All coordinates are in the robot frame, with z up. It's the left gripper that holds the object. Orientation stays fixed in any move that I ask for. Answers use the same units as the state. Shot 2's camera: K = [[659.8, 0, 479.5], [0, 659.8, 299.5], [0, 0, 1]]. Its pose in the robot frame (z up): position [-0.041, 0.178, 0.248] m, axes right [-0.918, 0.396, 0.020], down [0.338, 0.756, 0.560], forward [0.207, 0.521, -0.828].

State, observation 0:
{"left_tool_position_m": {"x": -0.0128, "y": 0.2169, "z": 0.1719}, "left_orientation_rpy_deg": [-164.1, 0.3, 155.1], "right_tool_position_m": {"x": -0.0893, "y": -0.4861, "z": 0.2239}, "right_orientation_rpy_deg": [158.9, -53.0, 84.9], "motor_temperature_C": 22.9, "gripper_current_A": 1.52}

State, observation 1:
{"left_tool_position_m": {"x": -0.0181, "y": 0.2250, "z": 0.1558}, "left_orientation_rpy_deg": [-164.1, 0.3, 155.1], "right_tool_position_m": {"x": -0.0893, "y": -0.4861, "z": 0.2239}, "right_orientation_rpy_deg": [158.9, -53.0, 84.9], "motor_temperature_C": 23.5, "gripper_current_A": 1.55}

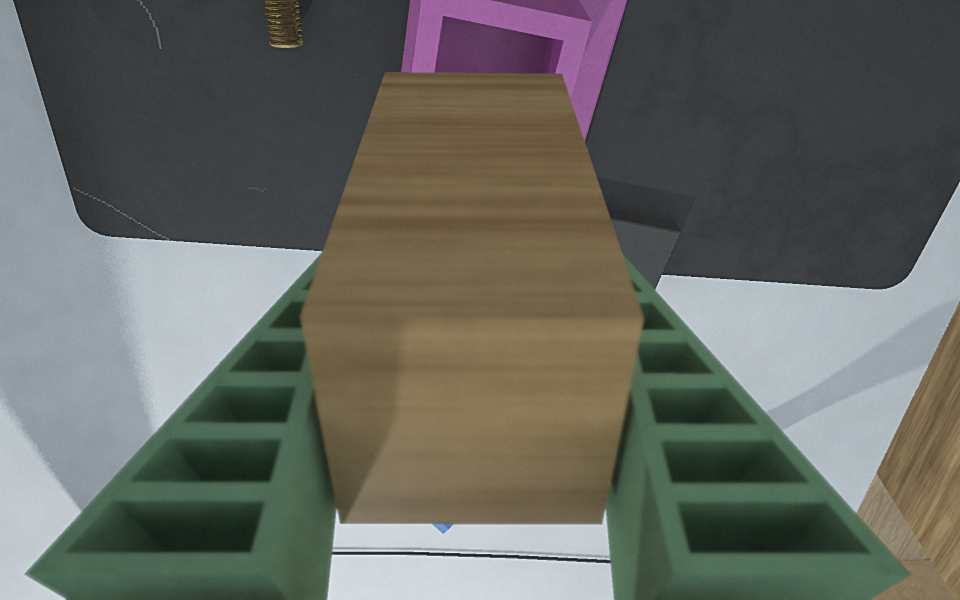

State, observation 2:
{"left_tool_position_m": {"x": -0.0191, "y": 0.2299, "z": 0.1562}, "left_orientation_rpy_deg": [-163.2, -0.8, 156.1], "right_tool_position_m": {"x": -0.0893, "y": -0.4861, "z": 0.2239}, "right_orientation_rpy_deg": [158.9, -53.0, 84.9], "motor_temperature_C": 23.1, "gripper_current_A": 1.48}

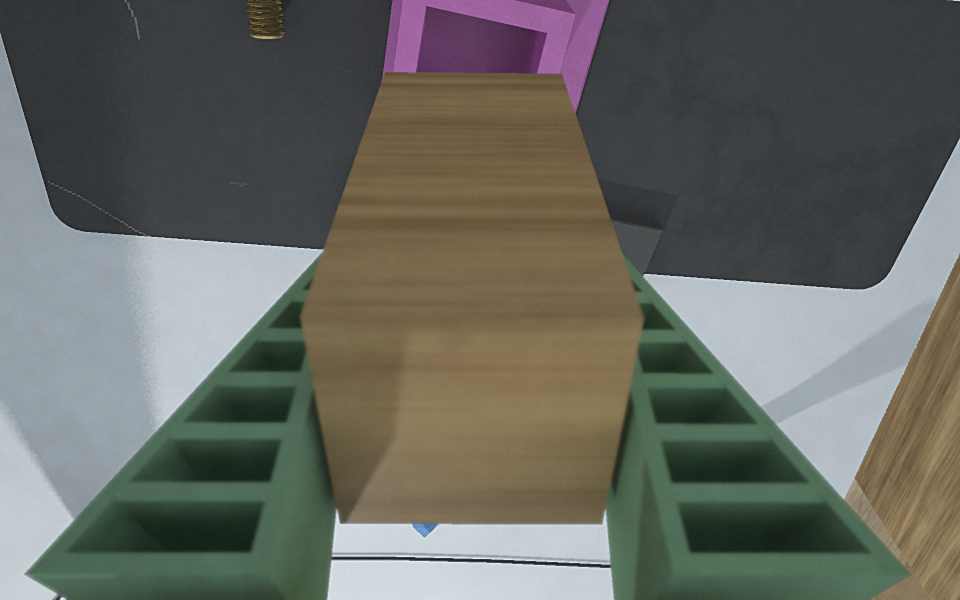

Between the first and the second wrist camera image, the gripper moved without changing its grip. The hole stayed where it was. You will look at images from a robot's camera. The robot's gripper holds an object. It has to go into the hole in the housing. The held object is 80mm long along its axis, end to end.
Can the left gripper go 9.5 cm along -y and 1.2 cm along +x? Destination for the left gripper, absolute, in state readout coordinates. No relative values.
{"x": -0.0071, "y": 0.1349, "z": 0.1562}
